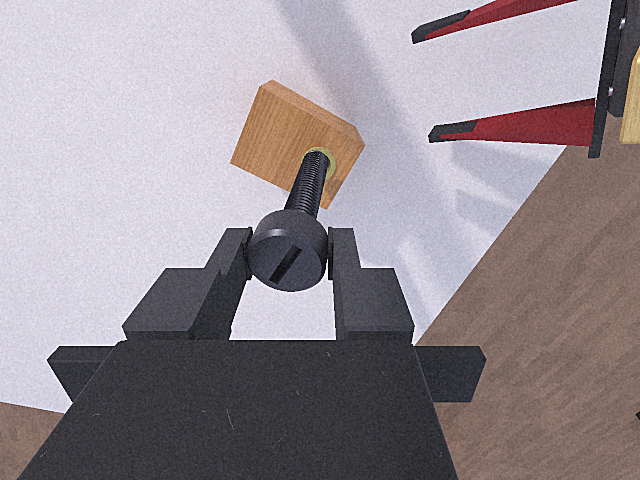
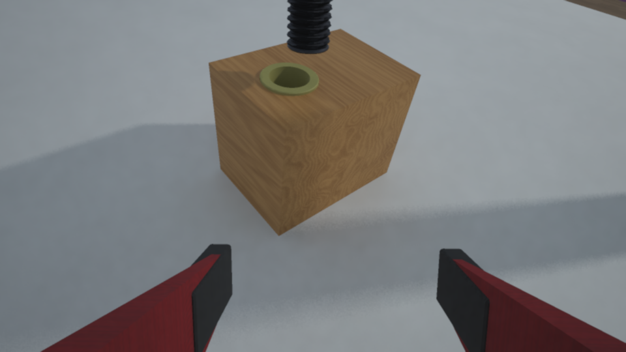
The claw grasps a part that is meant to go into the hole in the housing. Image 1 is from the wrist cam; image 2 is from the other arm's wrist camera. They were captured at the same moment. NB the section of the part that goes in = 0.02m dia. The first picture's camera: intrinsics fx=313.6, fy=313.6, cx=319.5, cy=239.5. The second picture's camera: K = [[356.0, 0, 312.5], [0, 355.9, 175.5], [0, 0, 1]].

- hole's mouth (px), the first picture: [318, 165]
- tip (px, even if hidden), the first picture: [315, 162]
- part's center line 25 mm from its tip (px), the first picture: [311, 176]
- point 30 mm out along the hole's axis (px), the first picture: [318, 177]
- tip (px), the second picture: [308, 47]
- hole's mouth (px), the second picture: [289, 76]
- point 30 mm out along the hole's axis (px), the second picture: [293, 14]
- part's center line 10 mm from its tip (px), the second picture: [309, 24]
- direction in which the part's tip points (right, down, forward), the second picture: [-0.05, 0.80, 0.60]
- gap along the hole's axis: 16.1 mm
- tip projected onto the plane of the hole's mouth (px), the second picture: [304, 79]
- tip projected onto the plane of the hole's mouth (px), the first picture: [315, 156]
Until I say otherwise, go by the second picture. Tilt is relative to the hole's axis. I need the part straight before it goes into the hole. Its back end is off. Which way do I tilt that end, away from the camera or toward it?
Toward the camera.
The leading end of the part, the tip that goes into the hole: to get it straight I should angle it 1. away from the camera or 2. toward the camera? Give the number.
1
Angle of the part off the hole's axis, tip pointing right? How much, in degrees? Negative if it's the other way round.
3
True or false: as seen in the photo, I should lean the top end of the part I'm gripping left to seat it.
False
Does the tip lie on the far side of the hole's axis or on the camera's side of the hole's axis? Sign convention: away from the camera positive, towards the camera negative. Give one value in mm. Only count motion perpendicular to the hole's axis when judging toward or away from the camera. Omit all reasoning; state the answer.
-0.8
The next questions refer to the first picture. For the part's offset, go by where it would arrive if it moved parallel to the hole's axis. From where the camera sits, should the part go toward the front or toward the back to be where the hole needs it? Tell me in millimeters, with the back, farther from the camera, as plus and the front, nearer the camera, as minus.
+7.3 mm
